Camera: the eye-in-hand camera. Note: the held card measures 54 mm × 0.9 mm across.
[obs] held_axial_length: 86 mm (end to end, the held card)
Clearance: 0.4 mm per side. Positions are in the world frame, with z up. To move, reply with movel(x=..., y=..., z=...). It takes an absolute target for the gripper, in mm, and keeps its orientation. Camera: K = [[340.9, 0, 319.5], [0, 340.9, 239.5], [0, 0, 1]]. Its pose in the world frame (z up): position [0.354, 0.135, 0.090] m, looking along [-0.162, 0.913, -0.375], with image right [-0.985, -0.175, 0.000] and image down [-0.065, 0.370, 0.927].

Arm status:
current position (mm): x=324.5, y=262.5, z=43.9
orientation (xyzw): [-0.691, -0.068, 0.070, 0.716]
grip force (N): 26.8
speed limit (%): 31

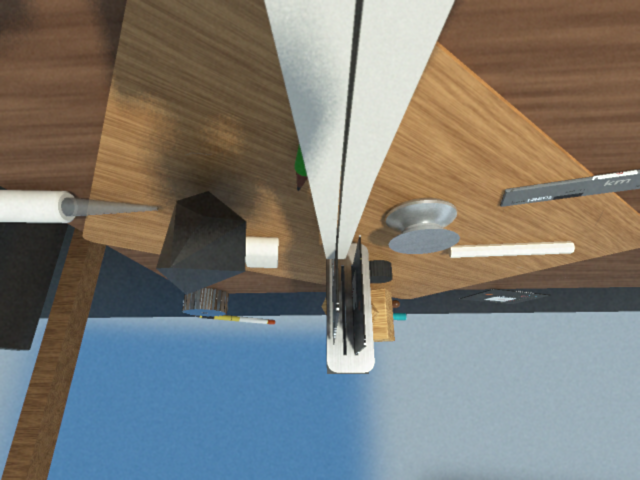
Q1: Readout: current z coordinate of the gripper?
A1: 43.9
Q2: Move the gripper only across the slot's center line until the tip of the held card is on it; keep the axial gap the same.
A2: movel(x=317.8, y=261.2, z=48.4)
